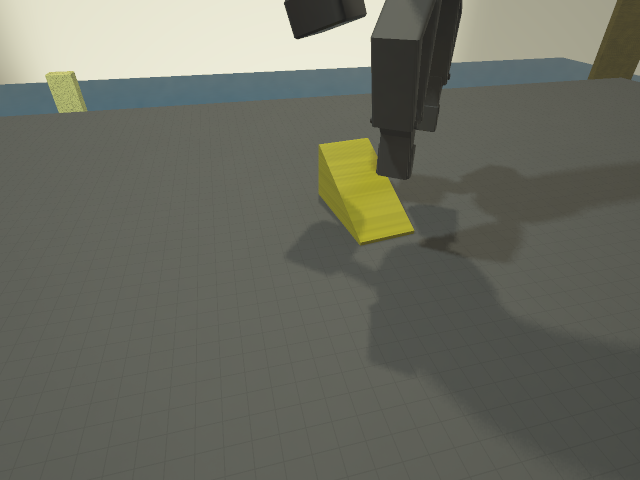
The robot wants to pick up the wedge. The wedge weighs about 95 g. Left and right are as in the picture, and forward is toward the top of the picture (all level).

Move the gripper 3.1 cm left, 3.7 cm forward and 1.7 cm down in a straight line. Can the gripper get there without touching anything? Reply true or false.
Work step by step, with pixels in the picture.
Path of the gripper's tip: [409, 148] to [361, 151]
Height above the table: 6.4 cm to 4.7 cm
Nothing is in the way.
Answer: true
